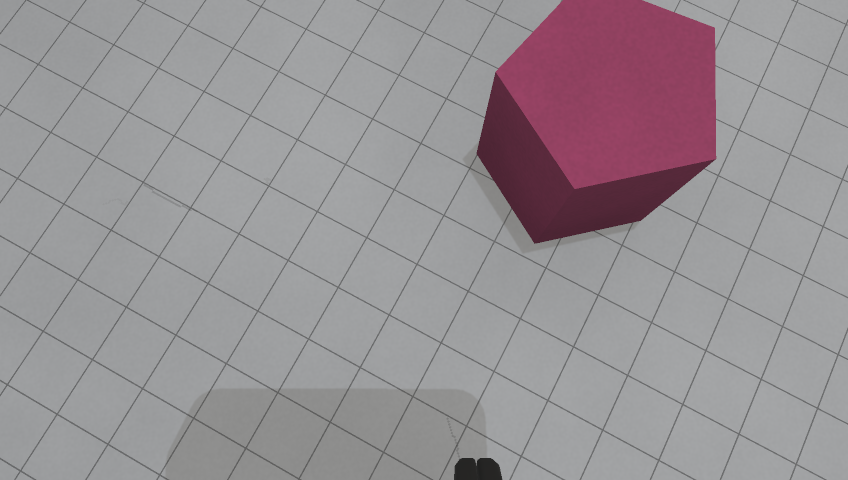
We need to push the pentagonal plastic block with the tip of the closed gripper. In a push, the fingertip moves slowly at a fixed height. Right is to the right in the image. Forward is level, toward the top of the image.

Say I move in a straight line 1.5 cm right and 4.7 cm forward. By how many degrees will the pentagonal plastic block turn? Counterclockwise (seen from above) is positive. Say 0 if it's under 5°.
0

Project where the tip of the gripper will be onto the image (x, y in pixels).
(551, 208)
